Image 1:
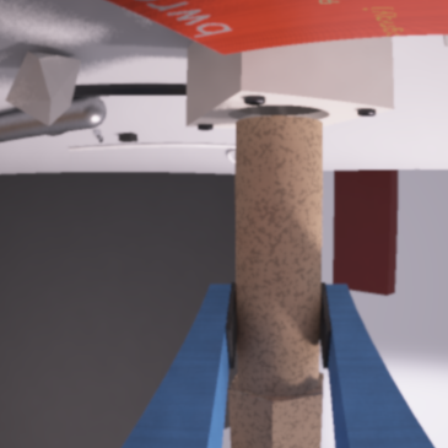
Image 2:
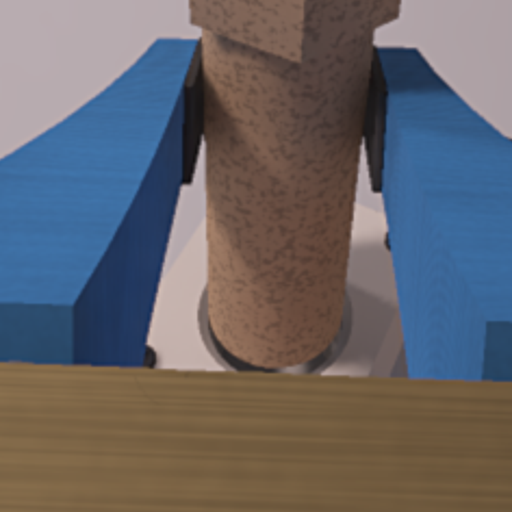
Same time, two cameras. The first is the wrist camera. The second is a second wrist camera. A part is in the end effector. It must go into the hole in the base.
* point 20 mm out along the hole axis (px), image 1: (279, 180)
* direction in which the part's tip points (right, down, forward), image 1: [0.00, -0.98, -0.19]
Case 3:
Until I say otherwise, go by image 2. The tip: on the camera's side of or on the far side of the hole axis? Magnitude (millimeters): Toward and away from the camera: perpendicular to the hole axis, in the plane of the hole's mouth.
0.0 mm
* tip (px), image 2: (275, 304)
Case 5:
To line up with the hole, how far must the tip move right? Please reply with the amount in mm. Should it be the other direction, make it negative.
0.0
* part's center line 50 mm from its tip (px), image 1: (278, 288)
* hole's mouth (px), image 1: (279, 114)
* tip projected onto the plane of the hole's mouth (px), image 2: (275, 312)
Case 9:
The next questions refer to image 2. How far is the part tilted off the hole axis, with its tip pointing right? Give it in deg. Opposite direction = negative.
0
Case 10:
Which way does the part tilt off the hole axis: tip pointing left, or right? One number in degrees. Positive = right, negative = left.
0
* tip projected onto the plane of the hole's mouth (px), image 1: (279, 114)
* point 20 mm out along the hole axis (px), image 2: (277, 249)
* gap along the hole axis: 2.6 mm
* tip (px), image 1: (279, 123)
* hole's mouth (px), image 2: (275, 312)
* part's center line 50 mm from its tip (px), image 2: (283, 127)
